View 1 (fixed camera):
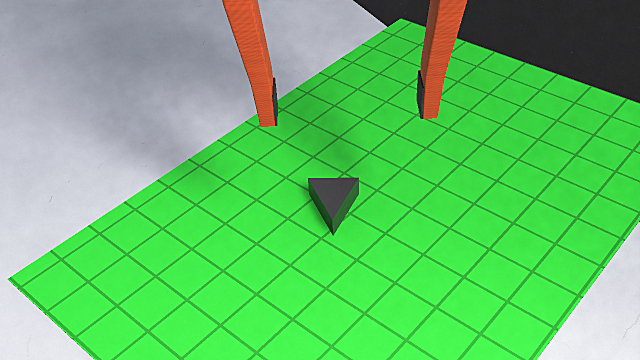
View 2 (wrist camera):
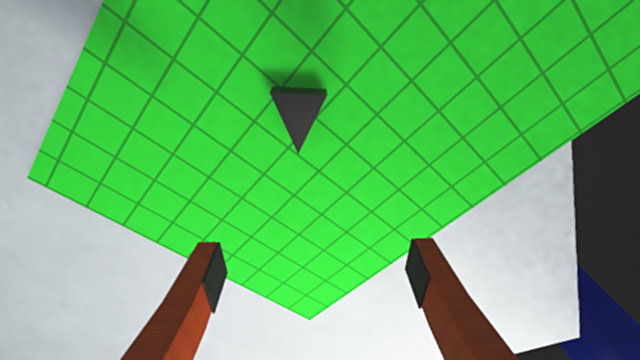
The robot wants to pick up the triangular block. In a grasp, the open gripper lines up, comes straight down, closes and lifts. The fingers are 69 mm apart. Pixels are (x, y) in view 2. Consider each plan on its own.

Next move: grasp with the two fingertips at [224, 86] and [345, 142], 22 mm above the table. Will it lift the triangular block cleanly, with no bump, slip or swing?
No.

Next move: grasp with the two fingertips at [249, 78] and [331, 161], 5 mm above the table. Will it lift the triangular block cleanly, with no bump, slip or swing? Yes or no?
Yes

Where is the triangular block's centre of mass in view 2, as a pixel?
[298, 111]

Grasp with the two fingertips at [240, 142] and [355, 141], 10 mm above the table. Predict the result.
It's held firmly, and lifts cleanly.

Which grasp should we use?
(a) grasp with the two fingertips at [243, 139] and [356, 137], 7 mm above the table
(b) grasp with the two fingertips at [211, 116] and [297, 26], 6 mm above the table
(a)

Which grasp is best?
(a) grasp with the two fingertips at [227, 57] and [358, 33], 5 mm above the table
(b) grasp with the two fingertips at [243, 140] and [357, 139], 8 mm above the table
(b)

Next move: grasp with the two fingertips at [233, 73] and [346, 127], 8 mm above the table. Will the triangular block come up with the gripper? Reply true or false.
true

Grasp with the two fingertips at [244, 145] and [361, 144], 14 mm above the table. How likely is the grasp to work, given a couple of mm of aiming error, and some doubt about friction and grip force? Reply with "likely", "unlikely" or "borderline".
borderline

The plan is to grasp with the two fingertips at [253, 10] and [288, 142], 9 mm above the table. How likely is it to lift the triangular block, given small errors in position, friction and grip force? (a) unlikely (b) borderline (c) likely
a

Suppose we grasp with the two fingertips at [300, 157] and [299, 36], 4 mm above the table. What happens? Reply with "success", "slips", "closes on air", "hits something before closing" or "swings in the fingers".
success
